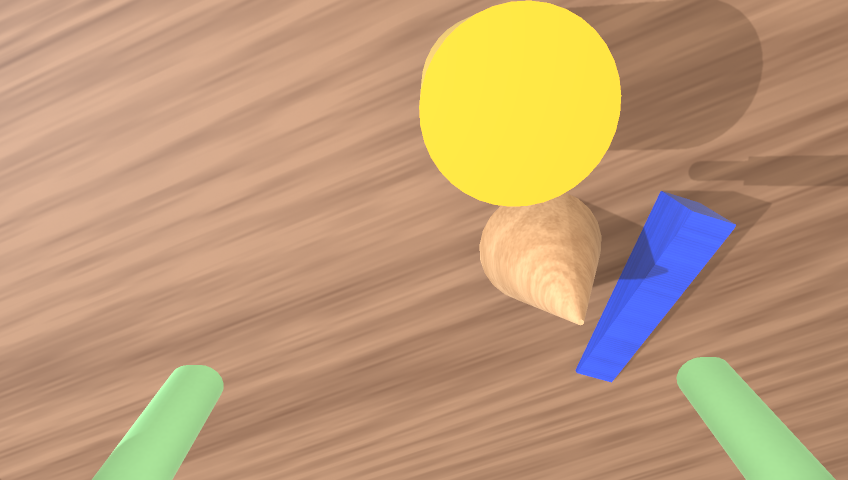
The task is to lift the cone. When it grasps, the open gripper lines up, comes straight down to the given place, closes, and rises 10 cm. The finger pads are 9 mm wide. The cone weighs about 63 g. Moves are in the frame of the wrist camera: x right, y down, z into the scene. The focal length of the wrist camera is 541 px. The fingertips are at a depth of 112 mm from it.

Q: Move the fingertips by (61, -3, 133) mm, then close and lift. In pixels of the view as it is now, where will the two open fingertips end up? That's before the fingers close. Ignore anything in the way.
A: (466, 298) and (673, 295)

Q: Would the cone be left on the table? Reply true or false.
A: false

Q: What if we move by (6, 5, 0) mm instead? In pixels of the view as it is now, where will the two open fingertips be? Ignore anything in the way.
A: (250, 404) and (703, 398)

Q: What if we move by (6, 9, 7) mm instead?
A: (263, 414) and (691, 408)
